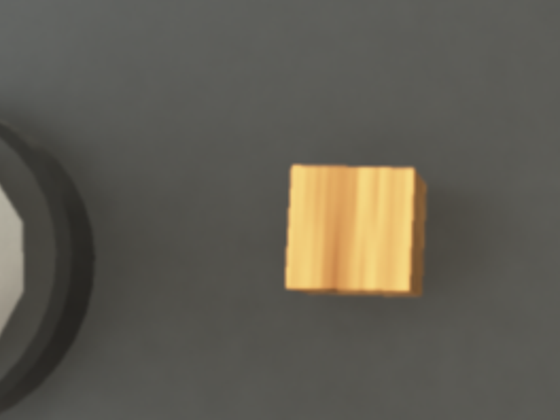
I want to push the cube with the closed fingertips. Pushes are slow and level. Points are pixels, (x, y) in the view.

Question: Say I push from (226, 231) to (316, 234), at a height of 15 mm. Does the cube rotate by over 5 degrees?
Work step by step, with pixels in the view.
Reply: In the view, it goes mostly right.
The center of mass is at (359, 233).
The push's line passes through the center of mass.
Pushing right, through the center of mass, slides it with almost no turn.
Answer: No
